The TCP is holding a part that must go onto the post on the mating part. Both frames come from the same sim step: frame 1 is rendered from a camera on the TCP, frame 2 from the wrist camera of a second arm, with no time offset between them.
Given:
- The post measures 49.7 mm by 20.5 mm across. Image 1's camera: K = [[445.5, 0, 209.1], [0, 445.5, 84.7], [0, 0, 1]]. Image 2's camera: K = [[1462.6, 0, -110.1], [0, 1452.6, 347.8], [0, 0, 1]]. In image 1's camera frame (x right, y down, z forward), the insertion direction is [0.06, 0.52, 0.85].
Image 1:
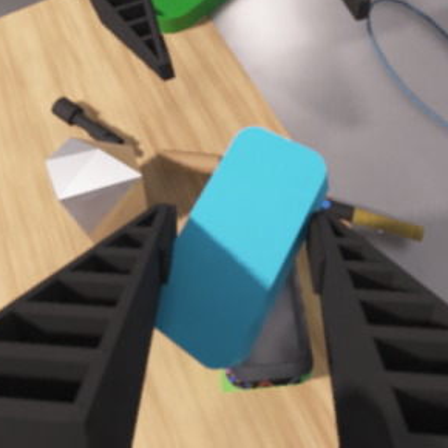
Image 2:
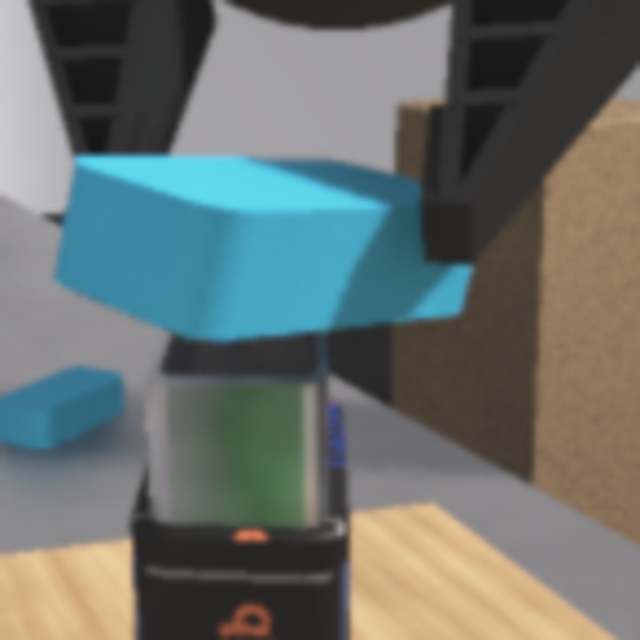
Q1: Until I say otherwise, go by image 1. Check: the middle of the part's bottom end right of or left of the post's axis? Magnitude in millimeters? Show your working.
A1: Bottom at (247, 244), post at (260, 271)
Gap along the axis ≈ 5.8 mm
Pushed straight on, it lands at (247, 249)
Its miss has a component of 11.7 px left
Scale that way ≈ 3.6 px/mm
Offset = 11.7 / 3.6 = 3.2 mm
Answer: 3.2 mm left

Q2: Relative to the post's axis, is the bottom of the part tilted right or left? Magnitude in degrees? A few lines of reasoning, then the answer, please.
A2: Bottom at (247, 244)
10 mm back along its center line: (239, 237)
If it were straight, that would be at (248, 235)
The difference has a component of 8.7 px left
At about 3.97 px/mm, that's 8.7 / 3.97 = 2.2 mm
Its back end leans asin(2.2 / 10) = 13° that way, so its bottom points right
Answer: 13° right

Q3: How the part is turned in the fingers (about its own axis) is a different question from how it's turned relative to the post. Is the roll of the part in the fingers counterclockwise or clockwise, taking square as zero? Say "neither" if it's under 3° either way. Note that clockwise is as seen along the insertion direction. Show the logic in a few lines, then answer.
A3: Across its bottom, its midline runs from (195, 343) to (293, 157)
Square in the fingers, that would run from (245, 363) to (249, 148)
So it's rolled about 28° clockwise
Answer: Clockwise

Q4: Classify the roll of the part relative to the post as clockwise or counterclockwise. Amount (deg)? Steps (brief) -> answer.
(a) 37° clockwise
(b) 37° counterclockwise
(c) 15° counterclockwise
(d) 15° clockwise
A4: Across its bottom, its midline runs from (195, 343) to (293, 157)
Matched to the post, that would run from (262, 363) to (236, 150)
So it's rolled about 37° clockwise
Answer: a

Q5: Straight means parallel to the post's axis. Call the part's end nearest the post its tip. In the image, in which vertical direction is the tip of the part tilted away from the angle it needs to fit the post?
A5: Up

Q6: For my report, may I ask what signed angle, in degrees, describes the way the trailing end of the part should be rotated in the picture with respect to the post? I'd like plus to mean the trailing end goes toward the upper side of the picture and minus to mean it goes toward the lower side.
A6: +2°

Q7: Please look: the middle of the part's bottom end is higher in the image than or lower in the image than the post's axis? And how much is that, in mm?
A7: 5.9 mm higher

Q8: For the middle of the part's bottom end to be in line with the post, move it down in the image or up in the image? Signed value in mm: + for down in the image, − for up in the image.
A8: 5.9
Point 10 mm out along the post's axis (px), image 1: (261, 264)
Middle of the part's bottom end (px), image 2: (263, 295)
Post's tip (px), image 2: (244, 328)
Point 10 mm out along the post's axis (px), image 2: (242, 253)
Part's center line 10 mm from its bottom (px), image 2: (281, 218)
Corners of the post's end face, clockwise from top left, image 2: (179, 284), (325, 282), (328, 385), (143, 384)
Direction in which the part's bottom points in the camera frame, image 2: [-0.14, 0.94, 0.30]
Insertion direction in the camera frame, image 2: [0.08, 0.96, 0.26]
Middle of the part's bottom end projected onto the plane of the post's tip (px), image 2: (264, 340)
